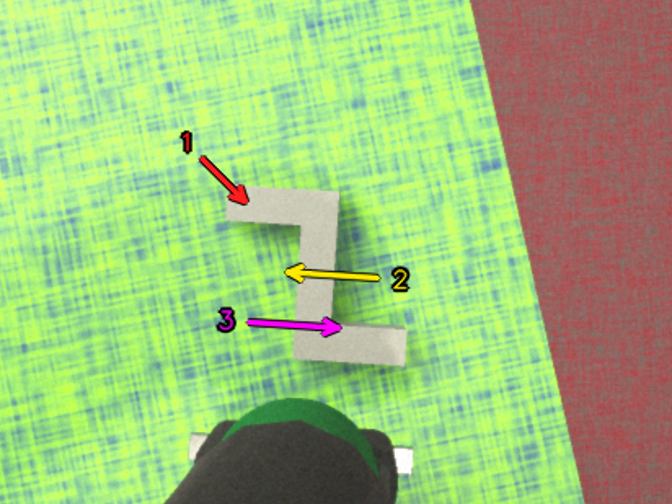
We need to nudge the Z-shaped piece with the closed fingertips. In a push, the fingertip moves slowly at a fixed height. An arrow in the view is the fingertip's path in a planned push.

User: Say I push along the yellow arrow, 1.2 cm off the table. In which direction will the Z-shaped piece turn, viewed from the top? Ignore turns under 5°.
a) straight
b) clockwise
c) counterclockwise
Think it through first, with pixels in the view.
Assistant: The push goes from (377, 277) to (288, 272).
In the view, it goes mostly left.
The center of mass is at (316, 274).
The push's line passes through the center of mass.
Pushing left, through the center of mass, slides it with almost no turn.
Answer: a
